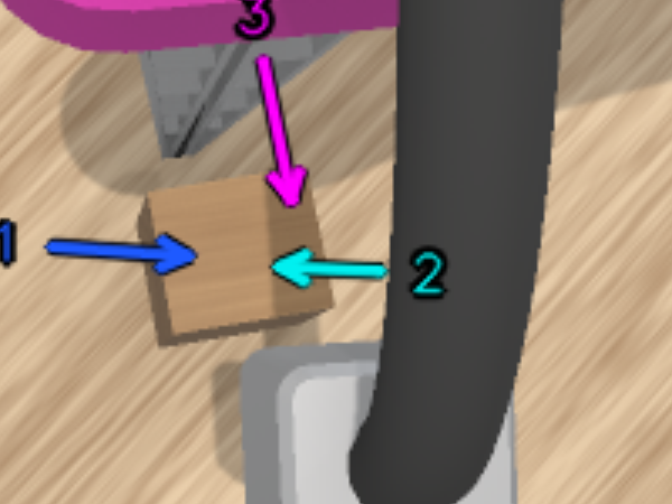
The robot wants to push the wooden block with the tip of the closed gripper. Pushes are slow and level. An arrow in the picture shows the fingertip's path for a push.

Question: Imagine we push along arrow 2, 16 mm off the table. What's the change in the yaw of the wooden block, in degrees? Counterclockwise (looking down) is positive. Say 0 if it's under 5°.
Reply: 0
